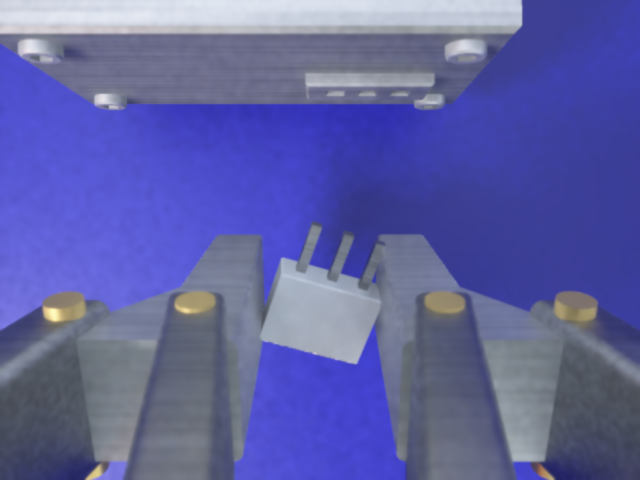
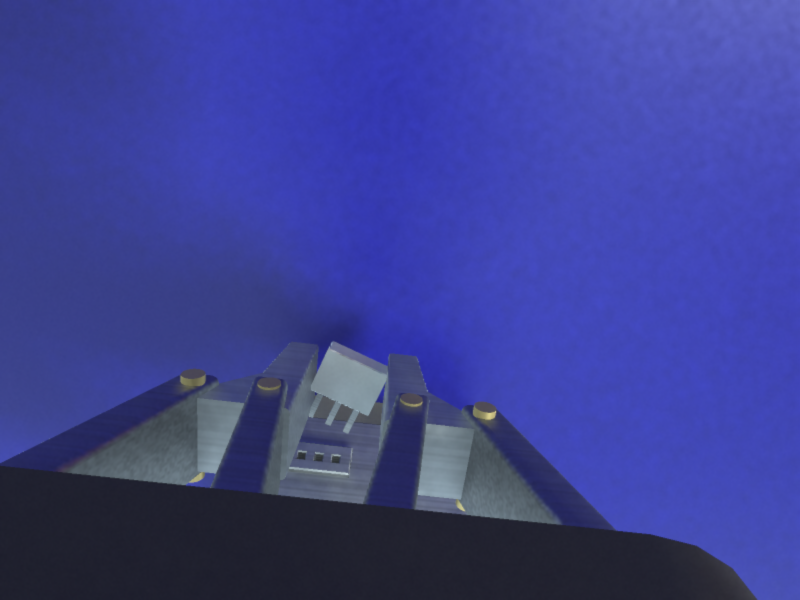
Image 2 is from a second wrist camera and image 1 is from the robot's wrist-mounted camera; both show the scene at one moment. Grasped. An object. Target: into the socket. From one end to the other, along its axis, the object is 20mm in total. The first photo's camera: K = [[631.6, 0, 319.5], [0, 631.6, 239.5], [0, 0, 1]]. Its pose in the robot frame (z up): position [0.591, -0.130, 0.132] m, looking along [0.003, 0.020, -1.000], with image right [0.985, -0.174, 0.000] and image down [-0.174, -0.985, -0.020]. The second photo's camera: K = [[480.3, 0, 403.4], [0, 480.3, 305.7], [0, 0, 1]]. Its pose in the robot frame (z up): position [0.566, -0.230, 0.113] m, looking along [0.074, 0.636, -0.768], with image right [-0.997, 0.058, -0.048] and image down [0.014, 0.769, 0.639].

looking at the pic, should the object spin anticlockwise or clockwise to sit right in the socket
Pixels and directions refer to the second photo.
anticlockwise
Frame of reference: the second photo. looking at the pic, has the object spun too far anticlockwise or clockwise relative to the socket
clockwise
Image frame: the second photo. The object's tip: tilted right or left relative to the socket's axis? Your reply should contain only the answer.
left
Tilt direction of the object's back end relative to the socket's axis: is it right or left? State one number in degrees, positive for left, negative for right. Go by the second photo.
-22
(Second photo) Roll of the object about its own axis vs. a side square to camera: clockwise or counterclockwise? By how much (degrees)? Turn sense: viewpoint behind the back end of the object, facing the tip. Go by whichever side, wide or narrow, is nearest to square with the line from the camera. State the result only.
3° counterclockwise
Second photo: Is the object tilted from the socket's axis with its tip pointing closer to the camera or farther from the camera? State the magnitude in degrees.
21° closer
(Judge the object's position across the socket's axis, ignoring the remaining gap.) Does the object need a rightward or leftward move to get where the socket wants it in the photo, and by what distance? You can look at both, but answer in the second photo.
Leftward, 2.5 mm
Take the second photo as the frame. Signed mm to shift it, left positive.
2.5 mm
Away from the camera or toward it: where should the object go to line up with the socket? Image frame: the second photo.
Away from it
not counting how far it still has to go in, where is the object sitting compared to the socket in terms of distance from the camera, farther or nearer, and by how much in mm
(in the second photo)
nearer, 4.1 mm
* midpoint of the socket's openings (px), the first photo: [367, 93]
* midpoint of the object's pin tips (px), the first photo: [349, 233]
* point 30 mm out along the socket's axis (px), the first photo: [368, 285]
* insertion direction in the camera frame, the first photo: [0.00, -1.00, 0.02]
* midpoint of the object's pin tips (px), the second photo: [328, 423]
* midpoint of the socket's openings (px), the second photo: [318, 456]
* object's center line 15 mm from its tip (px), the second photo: [351, 375]
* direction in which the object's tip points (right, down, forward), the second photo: [-0.43, 0.87, 0.24]
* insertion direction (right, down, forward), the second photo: [-0.12, 0.76, 0.64]
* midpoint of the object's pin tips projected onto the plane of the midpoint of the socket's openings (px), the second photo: [327, 469]
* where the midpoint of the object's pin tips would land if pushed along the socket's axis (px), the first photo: [349, 87]
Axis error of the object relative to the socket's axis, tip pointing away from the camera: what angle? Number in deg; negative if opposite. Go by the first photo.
-23
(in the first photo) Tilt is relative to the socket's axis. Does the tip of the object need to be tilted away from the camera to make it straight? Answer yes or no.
yes
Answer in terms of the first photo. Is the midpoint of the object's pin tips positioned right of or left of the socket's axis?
left
